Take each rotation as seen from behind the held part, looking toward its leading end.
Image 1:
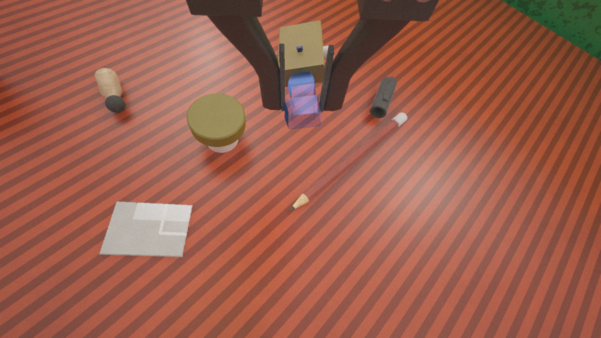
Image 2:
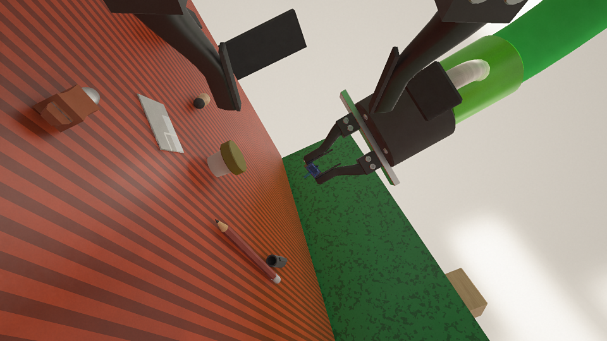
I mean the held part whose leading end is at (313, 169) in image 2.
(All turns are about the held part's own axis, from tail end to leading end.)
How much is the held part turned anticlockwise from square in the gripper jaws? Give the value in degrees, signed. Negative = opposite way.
-12
